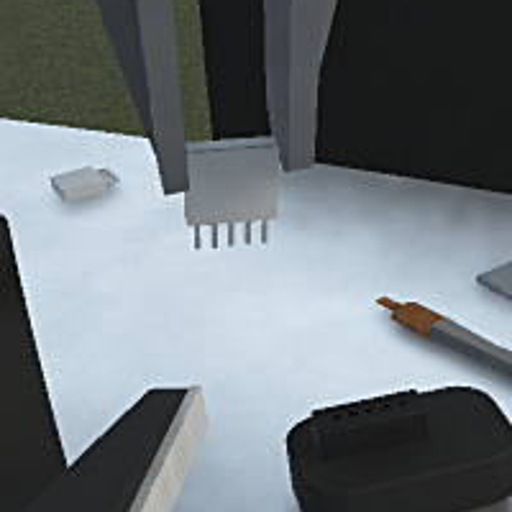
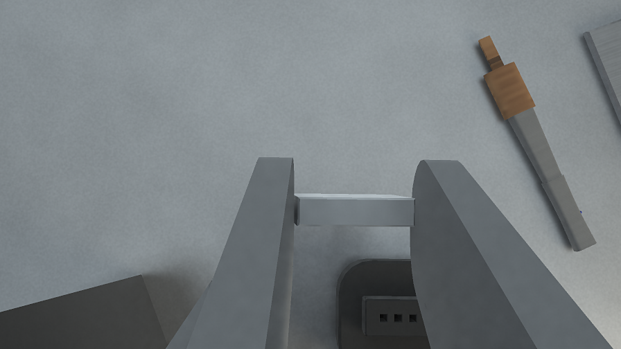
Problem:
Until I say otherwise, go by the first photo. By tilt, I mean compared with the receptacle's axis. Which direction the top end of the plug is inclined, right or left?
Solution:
It is inclined to the right.
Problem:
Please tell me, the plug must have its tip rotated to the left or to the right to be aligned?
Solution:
To the right.
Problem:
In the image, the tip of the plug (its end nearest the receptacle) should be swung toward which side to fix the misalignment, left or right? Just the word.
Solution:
right
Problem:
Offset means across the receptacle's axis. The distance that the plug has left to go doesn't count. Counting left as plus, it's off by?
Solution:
24.5 mm
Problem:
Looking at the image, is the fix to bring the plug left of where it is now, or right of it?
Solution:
The fix is to bring it right.
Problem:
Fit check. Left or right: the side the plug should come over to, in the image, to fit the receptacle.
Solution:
Right
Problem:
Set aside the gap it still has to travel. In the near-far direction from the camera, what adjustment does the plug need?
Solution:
Move it nearer the camera.
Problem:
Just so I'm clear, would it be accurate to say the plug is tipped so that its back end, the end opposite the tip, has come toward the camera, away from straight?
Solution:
Yes
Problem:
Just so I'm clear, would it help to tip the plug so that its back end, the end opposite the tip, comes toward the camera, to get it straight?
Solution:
No
